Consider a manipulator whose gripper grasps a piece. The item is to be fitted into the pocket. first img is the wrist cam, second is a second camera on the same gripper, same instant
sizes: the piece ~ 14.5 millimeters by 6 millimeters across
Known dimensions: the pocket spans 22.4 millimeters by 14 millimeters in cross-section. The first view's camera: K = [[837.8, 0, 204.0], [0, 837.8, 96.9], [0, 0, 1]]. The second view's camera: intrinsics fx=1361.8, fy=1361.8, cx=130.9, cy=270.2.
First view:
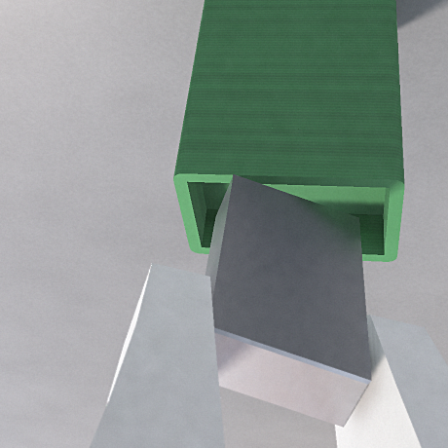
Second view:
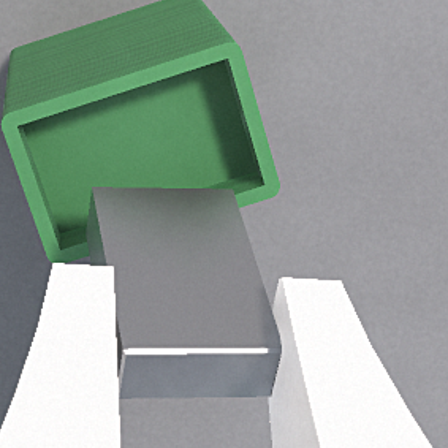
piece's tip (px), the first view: [286, 215]
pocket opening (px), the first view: [289, 219]
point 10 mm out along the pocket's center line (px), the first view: [284, 297]
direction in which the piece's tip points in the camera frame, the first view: [0.12, -0.45, 0.88]
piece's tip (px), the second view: [158, 210]
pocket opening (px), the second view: [142, 156]
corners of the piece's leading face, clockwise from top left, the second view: [91, 185], [232, 187], [222, 233], [85, 232]
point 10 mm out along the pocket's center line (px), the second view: [149, 181]
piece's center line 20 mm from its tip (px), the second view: [192, 344]
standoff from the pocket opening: 3 mm
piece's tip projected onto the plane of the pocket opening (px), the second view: [156, 202]
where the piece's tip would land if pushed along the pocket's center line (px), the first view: [288, 194]

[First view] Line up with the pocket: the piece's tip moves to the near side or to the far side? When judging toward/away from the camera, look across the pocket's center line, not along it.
far side

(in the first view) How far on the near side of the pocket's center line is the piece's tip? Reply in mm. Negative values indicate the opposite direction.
5

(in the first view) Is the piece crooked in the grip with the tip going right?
yes

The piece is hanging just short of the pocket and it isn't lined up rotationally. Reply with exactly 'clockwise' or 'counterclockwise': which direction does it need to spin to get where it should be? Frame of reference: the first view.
counterclockwise

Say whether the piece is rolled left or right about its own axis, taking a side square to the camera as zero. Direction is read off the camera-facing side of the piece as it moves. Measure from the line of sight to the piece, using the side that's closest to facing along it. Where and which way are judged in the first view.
right

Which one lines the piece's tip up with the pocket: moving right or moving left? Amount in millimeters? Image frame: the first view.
0 mm

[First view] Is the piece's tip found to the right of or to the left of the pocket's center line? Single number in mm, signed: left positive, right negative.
0

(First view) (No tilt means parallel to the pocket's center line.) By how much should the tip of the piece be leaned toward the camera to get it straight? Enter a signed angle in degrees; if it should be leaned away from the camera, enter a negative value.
22°

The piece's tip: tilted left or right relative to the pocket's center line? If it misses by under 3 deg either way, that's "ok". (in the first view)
ok

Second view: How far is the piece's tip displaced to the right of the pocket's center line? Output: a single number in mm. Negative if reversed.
0
